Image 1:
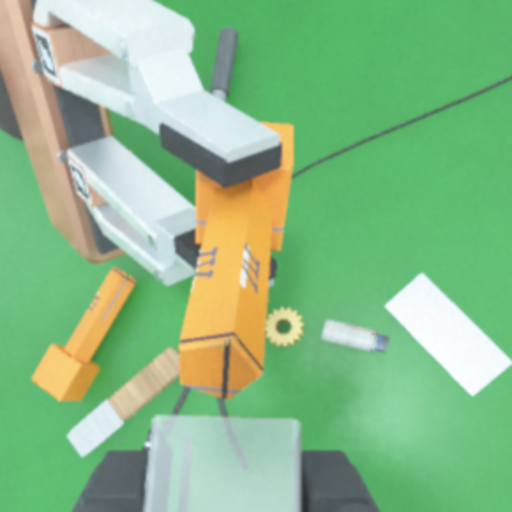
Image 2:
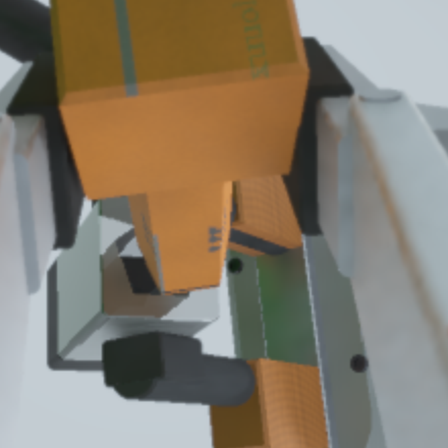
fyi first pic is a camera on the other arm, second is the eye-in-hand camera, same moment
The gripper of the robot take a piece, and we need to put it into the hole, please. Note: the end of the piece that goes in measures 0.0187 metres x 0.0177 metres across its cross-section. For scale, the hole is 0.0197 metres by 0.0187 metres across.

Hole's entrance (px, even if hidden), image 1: (230, 437)
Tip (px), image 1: (216, 371)
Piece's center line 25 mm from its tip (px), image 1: (227, 298)
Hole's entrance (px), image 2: (159, 256)
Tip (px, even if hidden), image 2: (185, 254)
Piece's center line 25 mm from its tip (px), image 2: (182, 209)
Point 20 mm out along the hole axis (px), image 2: (190, 227)
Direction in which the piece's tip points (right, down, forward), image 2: [0.05, 0.38, 0.92]
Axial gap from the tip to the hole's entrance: 14.0 mm
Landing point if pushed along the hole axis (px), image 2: (164, 273)
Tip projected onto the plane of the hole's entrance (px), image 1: (211, 435)
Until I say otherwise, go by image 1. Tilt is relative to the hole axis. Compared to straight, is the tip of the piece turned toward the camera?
Yes
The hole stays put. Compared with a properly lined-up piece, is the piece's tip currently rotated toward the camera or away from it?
The tip is rotated 20° toward the camera.
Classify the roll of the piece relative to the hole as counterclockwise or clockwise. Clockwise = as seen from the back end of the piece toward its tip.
Counterclockwise
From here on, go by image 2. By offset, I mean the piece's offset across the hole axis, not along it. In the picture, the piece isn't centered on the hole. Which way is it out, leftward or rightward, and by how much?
Rightward, 0.9 mm
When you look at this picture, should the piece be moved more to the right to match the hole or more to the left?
left
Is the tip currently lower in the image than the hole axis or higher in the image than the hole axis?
Lower
